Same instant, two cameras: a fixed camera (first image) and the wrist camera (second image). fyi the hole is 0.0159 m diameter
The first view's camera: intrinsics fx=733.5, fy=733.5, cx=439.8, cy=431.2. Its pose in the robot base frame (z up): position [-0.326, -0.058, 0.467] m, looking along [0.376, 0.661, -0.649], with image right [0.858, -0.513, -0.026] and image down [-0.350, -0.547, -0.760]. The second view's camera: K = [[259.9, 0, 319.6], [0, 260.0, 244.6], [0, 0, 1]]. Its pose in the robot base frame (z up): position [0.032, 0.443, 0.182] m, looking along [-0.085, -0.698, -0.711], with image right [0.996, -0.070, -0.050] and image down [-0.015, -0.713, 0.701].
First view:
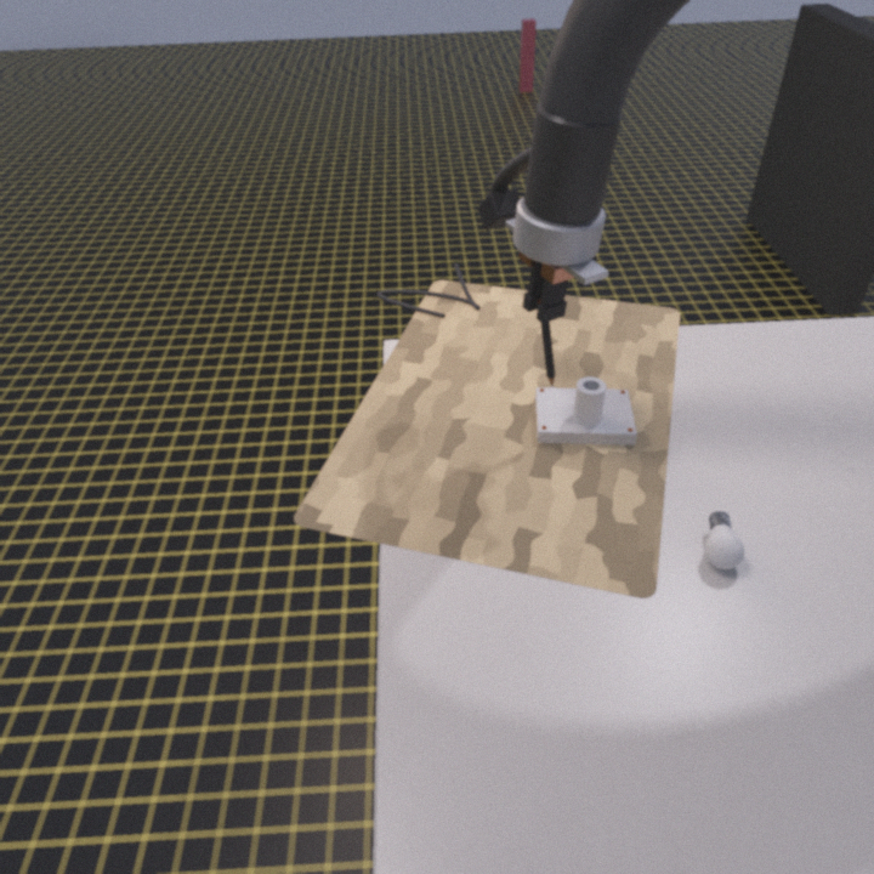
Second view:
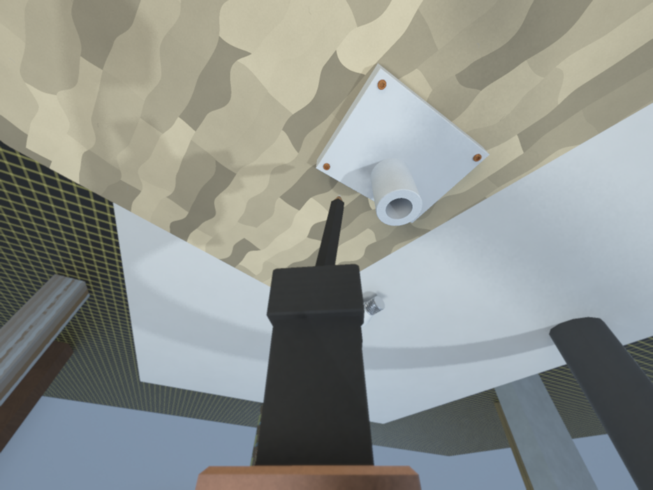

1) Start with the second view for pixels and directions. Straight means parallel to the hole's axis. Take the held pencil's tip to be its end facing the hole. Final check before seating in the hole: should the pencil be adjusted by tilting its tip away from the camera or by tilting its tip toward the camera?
It should be adjusted by tilting its tip 10° toward the camera.
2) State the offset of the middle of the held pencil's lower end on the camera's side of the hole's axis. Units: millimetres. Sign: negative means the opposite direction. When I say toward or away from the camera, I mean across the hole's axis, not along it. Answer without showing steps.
+19
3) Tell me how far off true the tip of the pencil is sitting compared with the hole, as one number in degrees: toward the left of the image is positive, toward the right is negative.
-3°
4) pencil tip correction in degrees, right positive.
-3
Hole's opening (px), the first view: [591, 385]
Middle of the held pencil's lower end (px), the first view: [552, 387]
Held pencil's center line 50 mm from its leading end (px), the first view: [547, 340]
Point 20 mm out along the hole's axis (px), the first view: [593, 367]
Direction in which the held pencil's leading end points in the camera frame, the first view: [0.18, 0.80, 0.57]
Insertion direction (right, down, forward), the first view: [0.03, 0.76, 0.65]
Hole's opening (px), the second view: [398, 208]
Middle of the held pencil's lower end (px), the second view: [339, 195]
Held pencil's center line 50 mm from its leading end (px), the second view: [329, 246]
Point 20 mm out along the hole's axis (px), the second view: [405, 230]
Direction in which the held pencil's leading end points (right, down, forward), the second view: [0.14, -0.58, 0.80]
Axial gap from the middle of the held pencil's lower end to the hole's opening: 4 mm
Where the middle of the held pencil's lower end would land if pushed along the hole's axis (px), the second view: [339, 192]
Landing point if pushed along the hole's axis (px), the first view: [552, 390]
